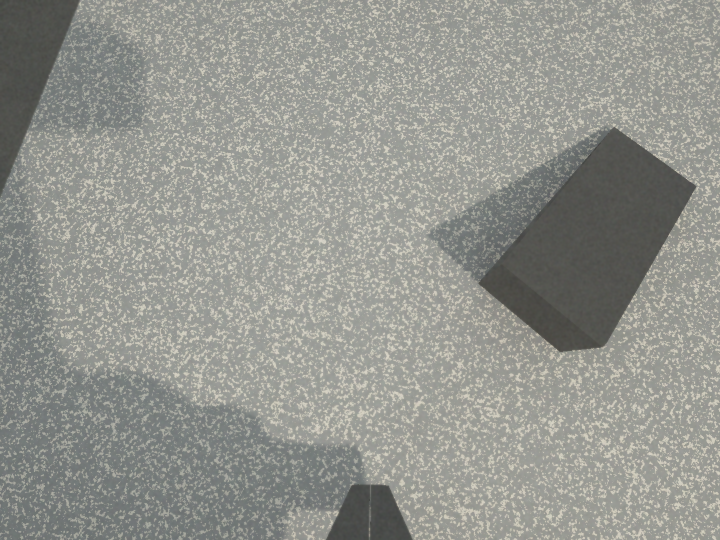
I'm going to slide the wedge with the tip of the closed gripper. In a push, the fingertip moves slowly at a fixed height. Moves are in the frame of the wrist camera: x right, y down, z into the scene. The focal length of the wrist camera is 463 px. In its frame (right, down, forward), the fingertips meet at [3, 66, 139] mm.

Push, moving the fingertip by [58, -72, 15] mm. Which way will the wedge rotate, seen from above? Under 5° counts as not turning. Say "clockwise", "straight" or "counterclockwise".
clockwise
